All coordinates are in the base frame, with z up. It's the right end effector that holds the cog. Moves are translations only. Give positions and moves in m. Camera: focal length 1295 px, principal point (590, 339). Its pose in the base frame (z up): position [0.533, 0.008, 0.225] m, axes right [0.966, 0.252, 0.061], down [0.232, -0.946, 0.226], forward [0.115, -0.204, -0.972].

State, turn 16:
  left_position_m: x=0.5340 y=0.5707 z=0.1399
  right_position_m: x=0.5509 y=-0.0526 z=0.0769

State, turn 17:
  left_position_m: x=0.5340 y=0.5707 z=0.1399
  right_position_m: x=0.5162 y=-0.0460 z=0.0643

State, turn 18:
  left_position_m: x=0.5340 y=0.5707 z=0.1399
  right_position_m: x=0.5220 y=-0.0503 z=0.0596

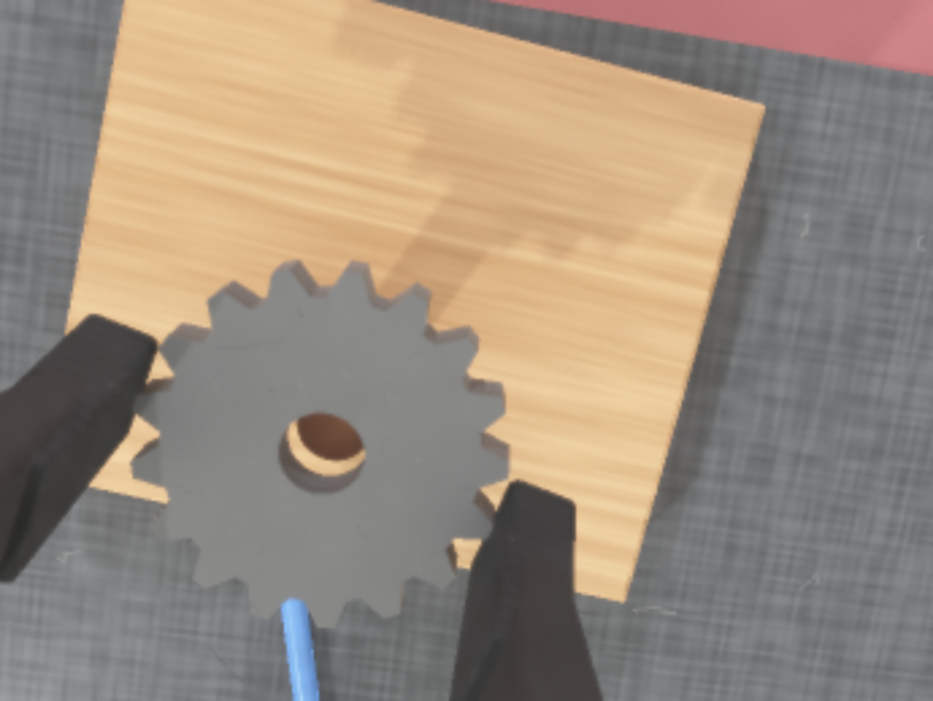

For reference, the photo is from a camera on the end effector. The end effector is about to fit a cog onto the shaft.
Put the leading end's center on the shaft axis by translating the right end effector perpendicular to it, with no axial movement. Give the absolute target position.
x=0.5220 y=-0.0503 z=0.0596
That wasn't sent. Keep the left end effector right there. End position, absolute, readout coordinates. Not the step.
x=0.5340 y=0.5707 z=0.1399
